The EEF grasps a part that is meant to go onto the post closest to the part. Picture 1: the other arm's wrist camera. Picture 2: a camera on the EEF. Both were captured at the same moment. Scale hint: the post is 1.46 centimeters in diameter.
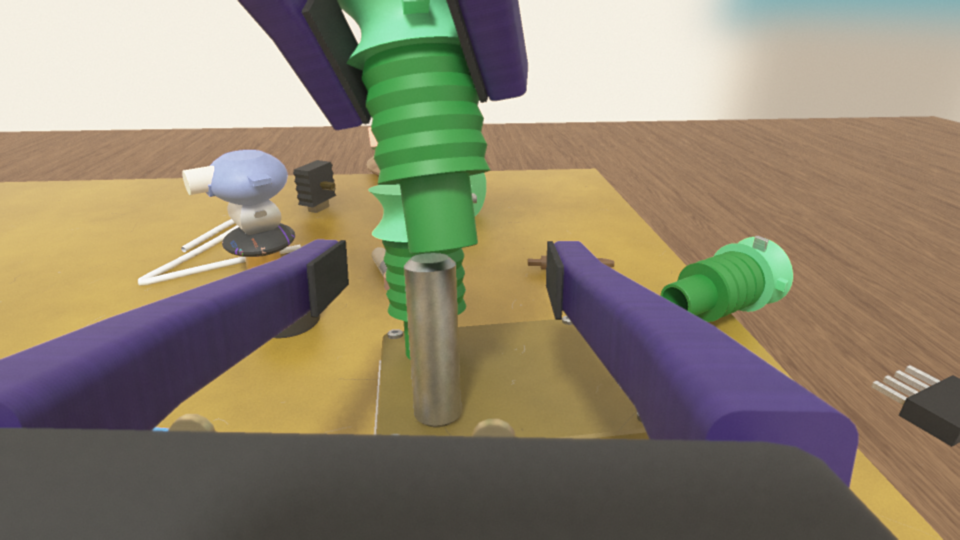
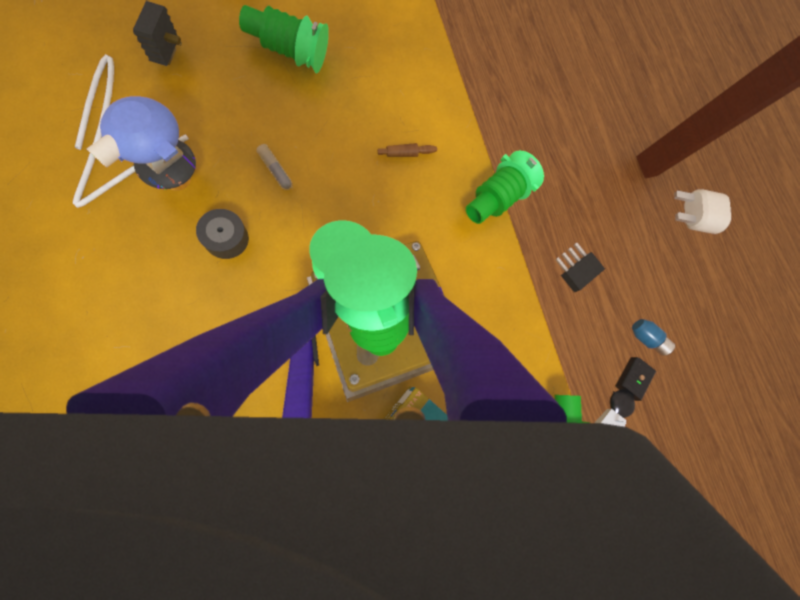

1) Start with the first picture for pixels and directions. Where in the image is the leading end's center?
(443, 248)
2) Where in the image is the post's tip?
(429, 258)
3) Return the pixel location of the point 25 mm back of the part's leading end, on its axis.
(431, 154)
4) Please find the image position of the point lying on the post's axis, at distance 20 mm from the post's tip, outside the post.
(425, 187)
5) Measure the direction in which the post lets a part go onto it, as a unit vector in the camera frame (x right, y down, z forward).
[0.03, 0.96, 0.28]
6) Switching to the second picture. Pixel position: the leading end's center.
(381, 339)
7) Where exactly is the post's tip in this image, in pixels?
(370, 332)
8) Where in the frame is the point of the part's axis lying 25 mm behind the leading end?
(378, 318)
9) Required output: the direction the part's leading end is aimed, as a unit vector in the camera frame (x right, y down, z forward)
[0.03, 0.51, 0.86]
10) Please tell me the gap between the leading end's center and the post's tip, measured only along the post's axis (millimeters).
4.3
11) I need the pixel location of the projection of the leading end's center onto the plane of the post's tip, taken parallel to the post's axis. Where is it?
(381, 342)
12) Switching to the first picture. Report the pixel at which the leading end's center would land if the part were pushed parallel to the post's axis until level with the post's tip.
(444, 263)
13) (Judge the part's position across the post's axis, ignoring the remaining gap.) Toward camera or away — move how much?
6.7 mm away from the camera.
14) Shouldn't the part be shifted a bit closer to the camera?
No
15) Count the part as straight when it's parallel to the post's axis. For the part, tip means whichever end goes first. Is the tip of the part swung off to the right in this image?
Yes.
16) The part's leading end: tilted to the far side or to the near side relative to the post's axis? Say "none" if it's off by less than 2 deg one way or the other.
near side
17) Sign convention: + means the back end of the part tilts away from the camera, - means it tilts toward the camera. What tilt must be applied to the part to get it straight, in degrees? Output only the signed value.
-10
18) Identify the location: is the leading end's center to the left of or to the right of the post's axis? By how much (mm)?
4.1 mm right
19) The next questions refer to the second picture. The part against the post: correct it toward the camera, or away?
away
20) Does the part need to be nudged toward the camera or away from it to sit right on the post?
Away from it
